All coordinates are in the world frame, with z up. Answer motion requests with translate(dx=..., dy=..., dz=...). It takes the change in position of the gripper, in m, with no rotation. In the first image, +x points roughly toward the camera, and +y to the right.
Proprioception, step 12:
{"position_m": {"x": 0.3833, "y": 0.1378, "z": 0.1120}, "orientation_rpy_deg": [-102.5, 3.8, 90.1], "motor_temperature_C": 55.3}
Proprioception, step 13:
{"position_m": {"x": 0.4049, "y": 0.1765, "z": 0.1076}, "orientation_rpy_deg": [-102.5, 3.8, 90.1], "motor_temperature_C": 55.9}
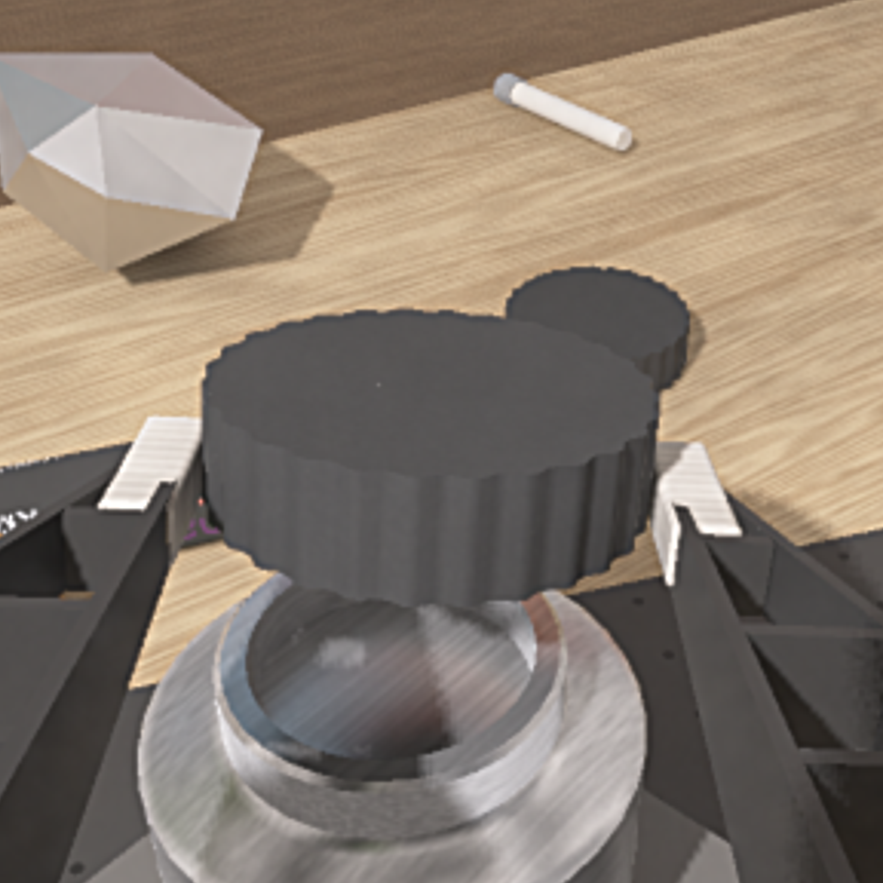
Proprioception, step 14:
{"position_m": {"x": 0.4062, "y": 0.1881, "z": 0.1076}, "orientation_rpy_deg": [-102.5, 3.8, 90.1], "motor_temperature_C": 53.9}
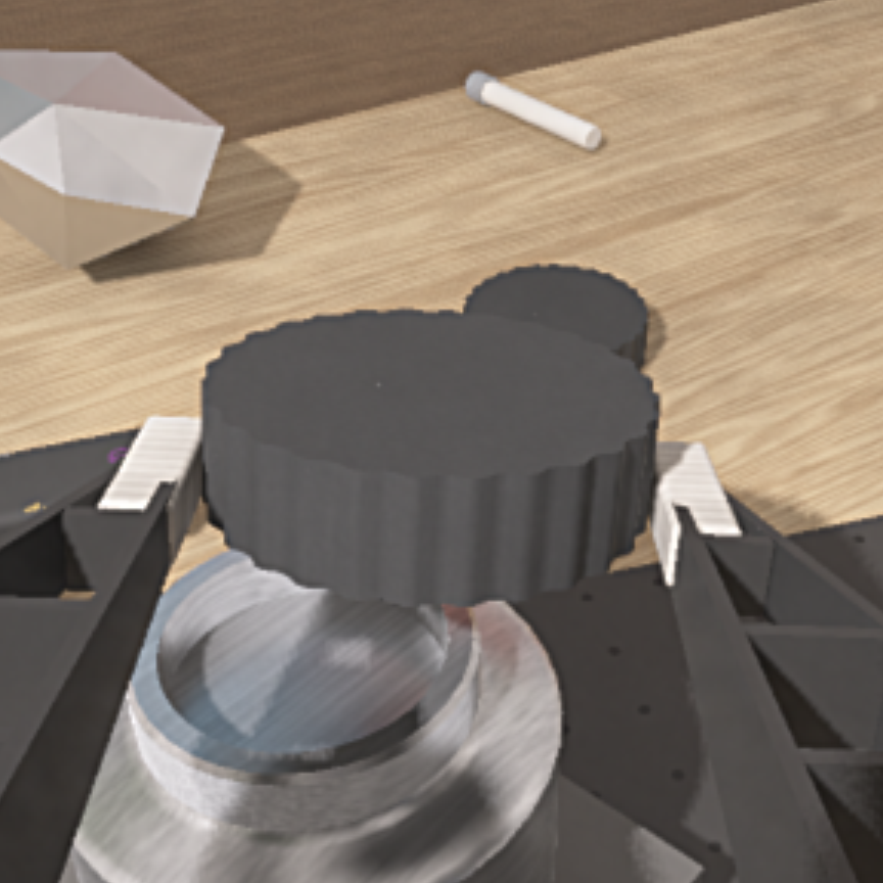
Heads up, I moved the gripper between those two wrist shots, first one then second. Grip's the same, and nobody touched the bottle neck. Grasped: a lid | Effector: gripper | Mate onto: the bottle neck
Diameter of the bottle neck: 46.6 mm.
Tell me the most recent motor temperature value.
53.9 C

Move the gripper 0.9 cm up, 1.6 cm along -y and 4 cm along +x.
translate(dx=0.0400, dy=-0.0160, dz=0.0090)

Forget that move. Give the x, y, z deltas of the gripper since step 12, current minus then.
{"x": 0.0229, "y": 0.0503, "z": -0.0044}
